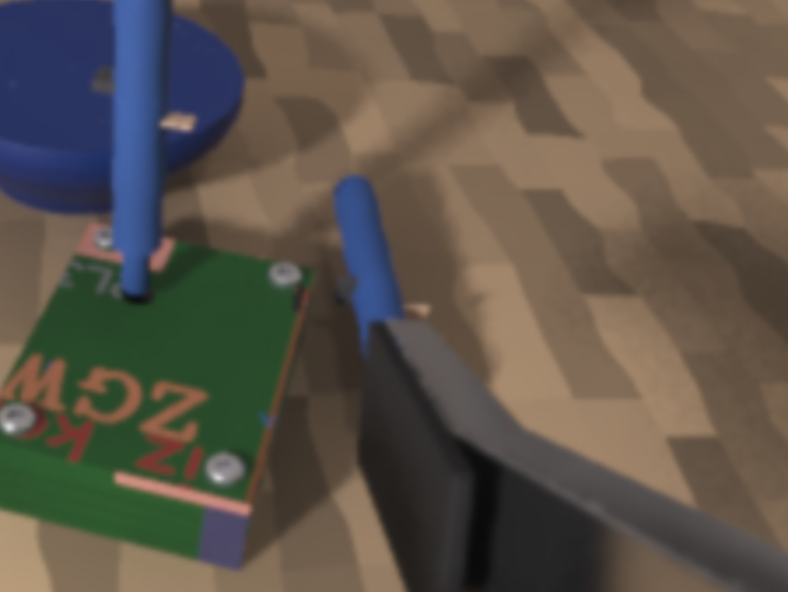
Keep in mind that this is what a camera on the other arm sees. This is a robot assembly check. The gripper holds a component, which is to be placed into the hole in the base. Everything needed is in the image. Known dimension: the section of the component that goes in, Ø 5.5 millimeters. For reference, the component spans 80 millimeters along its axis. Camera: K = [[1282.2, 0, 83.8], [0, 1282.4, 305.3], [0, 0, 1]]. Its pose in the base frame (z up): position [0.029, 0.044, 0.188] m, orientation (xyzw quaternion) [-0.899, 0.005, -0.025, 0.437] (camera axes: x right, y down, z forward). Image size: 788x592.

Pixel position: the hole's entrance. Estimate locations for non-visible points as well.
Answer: (138, 295)
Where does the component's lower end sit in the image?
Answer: (135, 286)
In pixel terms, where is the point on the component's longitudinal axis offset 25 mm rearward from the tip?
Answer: (139, 175)
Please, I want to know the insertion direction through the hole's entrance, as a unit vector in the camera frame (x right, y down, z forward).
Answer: [-0.04, 0.79, 0.62]
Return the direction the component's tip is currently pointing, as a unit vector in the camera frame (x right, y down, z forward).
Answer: [0.00, 0.78, 0.62]
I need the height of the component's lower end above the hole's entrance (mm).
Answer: 3.2
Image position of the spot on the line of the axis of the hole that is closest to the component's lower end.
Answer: (139, 281)
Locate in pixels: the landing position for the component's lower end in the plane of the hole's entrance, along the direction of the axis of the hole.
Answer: (134, 299)
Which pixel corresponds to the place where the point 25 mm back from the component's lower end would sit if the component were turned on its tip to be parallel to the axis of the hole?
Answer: (144, 174)
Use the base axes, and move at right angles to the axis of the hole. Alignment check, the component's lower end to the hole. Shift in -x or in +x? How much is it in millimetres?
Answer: 0.8 mm +x
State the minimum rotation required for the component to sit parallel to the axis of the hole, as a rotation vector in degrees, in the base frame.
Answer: [0, 2, 0]
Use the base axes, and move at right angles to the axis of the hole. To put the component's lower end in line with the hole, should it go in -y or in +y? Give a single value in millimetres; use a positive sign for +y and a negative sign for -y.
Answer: 1.3
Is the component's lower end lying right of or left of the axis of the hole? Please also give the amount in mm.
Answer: 0.6 mm left
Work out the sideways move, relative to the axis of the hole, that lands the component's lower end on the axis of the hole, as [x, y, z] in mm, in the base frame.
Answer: [0.8, 1.3, 0.0]
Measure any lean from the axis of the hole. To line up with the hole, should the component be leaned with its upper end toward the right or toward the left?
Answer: Its upper end should be leaned toward the right.
